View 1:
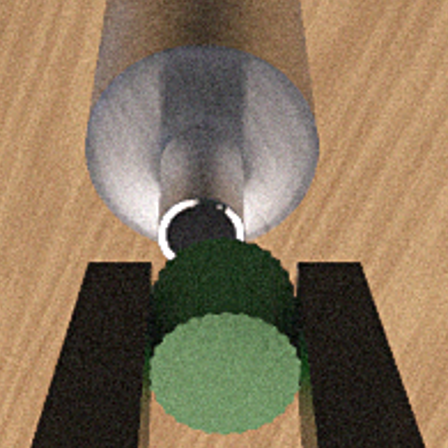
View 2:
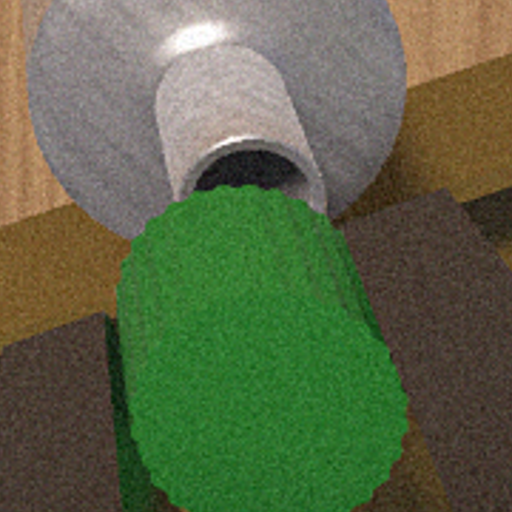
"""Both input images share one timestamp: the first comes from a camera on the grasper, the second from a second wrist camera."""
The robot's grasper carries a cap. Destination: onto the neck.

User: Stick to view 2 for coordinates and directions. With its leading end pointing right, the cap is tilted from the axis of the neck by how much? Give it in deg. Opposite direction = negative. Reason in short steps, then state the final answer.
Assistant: Leading end at (239, 297)
10 mm back along its center line: (259, 380)
If it were straight, that would be at (261, 382)
The difference has a component of 1.4 px left
At about 17.03 px/mm, that's 1.4 / 17.03 = 0.1 mm
Its tail end leans asin(0.1 / 10) = 1° that way, so its leading end points right
Final answer: 1

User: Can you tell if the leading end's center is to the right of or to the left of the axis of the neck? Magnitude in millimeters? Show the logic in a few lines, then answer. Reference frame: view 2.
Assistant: Leading end at (239, 297), neck at (251, 204)
Gap along the axis ≈ 12.1 mm
Pushed straight on, it lands at (216, 211)
Its miss has a component of 36.3 px left
Scale that way ≈ 14.33 px/mm
Offset = 36.3 / 14.33 = 2.5 mm
Final answer: 2.5 mm left
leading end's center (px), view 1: (223, 297)
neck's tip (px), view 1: (201, 235)
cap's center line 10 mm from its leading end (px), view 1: (224, 352)
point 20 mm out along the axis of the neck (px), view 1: (200, 335)
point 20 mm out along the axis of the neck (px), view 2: (298, 356)
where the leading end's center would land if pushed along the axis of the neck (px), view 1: (222, 238)
